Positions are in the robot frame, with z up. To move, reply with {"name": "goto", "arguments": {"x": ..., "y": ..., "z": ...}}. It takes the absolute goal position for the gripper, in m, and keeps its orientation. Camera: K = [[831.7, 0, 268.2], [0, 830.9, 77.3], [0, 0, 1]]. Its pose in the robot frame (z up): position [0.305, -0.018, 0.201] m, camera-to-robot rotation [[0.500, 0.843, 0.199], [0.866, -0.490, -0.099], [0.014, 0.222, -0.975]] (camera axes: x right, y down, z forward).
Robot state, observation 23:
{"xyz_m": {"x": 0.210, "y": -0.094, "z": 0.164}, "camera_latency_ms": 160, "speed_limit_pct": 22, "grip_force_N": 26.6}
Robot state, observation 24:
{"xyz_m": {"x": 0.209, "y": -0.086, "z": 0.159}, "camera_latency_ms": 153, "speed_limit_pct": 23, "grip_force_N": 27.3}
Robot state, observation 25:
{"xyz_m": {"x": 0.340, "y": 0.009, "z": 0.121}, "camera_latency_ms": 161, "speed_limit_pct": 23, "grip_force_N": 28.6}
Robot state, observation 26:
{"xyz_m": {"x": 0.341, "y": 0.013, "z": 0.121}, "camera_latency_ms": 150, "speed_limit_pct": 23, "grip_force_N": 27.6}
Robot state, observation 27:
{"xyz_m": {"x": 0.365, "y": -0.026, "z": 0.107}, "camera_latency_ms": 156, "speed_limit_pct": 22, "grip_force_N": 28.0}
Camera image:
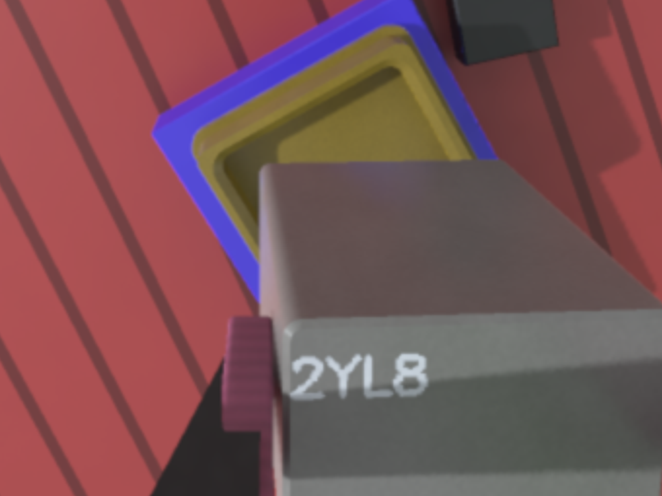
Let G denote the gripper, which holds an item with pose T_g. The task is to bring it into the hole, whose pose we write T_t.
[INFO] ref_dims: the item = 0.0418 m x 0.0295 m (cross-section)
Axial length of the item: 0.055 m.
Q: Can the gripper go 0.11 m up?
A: {"name": "goto", "arguments": {"x": 0.365, "y": -0.026, "z": 0.217}}
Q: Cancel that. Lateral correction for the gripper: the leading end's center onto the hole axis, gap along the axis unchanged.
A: {"name": "goto", "arguments": {"x": 0.365, "y": -0.029, "z": 0.107}}
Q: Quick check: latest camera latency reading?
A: 156 ms
